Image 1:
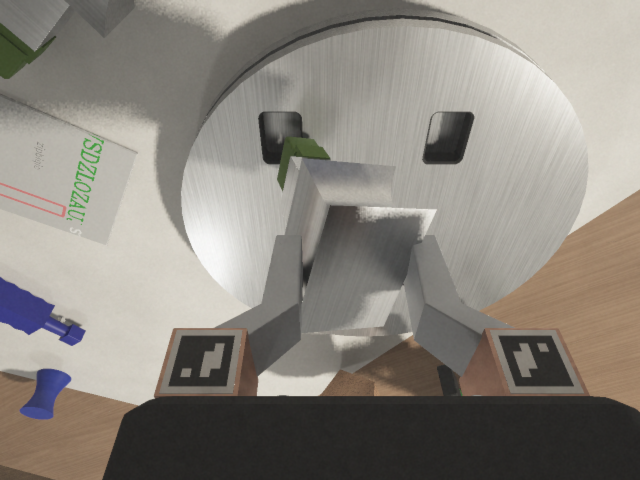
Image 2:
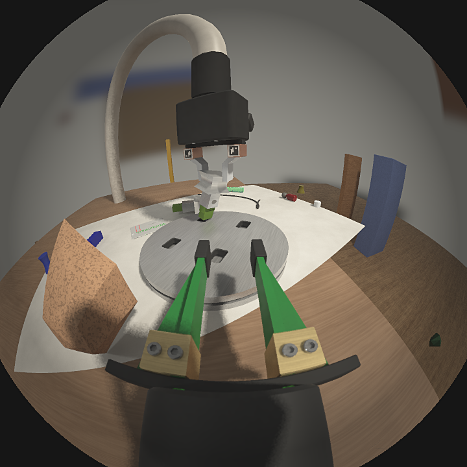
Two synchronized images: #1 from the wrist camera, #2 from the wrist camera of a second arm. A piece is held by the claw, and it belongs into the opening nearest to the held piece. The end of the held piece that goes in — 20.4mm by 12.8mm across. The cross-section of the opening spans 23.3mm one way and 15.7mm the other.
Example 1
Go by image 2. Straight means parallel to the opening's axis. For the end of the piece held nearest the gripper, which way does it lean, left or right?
right

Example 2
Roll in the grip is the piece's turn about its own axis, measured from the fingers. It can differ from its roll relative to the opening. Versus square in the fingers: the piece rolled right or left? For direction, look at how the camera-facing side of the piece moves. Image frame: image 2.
Left

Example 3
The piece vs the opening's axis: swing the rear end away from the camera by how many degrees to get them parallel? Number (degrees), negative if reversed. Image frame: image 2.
5

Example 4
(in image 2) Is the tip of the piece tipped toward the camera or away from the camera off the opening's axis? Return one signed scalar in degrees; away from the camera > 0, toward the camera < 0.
5

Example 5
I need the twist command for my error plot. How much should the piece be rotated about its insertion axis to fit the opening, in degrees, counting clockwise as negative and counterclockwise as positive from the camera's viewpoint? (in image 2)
15°

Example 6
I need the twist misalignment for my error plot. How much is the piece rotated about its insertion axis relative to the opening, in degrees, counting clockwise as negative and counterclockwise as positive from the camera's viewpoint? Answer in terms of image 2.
-15°

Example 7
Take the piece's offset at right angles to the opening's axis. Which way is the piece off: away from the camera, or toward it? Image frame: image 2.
toward

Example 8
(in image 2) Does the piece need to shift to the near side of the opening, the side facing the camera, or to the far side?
far
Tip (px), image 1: [295, 159]
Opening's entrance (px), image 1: [281, 139]
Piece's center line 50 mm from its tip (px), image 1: [334, 227]
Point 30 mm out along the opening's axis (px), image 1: [276, 183]
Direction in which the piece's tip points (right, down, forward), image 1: [-0.30, -0.60, 0.74]
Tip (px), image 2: [205, 217]
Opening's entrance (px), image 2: [204, 218]
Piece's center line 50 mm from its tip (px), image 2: [212, 188]
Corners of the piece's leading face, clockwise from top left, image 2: [198, 216], [206, 214], [211, 218], [203, 220]
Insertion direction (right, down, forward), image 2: [0.03, 0.88, 0.48]
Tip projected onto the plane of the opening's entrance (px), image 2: [205, 220]
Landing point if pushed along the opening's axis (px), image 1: [295, 152]
